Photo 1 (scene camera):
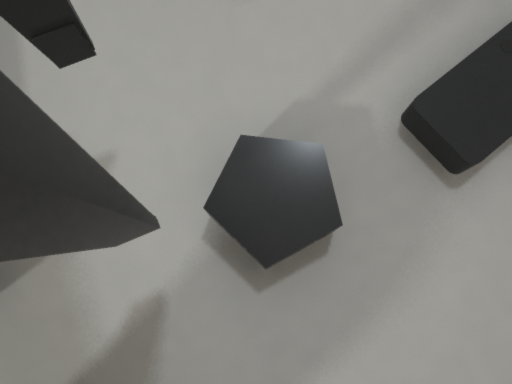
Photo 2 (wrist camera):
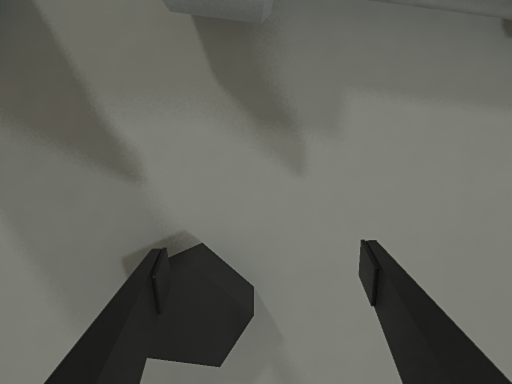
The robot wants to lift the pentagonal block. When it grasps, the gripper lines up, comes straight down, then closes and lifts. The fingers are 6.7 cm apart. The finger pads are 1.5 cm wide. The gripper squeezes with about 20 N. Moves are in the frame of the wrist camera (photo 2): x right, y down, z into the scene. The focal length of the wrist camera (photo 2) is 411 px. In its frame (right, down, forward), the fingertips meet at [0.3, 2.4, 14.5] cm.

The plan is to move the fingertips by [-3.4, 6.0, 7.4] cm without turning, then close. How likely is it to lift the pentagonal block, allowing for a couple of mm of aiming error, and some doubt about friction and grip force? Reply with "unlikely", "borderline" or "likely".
unlikely

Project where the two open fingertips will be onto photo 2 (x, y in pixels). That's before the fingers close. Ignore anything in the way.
[135, 352] and [260, 348]

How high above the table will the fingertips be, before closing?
0.6 cm

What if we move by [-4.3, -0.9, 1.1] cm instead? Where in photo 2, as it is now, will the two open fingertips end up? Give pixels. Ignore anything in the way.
[63, 235] and [238, 228]

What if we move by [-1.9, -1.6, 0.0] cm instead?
[114, 218] and [304, 210]

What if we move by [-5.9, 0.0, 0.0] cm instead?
[3, 264] and [192, 257]
